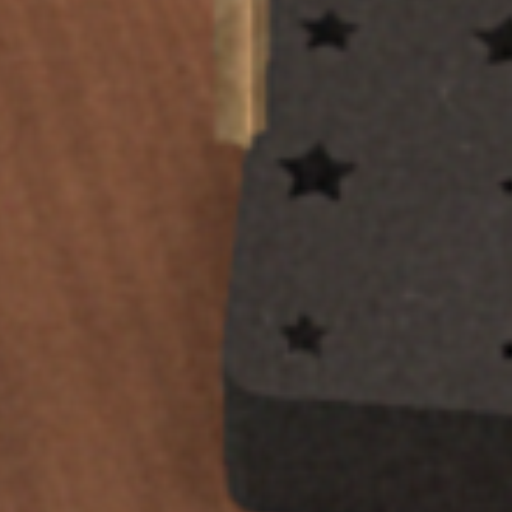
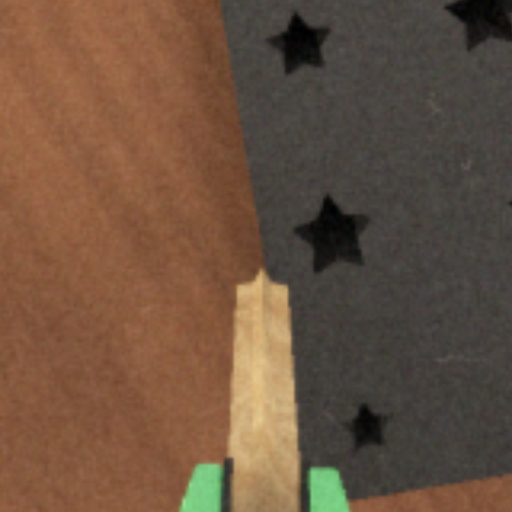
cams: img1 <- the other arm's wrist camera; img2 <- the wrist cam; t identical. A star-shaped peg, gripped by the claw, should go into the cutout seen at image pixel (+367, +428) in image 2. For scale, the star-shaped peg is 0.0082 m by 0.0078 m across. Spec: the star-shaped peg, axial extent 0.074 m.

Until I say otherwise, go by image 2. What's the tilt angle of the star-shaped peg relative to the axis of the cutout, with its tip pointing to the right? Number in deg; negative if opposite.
-1

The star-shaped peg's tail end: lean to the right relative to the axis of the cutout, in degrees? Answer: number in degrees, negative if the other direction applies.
1

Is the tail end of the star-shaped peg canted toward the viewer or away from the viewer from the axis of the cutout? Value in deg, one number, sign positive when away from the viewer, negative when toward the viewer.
0

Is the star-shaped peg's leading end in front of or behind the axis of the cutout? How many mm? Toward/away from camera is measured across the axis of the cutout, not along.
29.5 mm in front

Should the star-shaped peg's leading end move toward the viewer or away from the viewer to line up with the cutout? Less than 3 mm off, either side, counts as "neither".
Away

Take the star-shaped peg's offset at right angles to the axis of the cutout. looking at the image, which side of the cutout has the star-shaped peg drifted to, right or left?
left

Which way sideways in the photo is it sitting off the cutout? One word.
left
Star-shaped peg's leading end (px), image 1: (237, 131)
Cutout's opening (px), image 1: (303, 335)
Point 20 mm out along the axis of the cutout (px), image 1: (307, 256)
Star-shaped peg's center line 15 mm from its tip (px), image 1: (238, 63)
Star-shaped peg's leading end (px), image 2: (262, 293)
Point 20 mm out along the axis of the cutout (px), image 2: (379, 498)
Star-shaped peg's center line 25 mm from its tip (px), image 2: (262, 368)
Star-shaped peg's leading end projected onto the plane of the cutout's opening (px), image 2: (262, 265)
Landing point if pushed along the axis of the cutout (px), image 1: (238, 181)

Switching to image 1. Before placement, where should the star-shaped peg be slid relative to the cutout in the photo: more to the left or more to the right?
It should be slid more to the right.

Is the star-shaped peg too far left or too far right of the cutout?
left
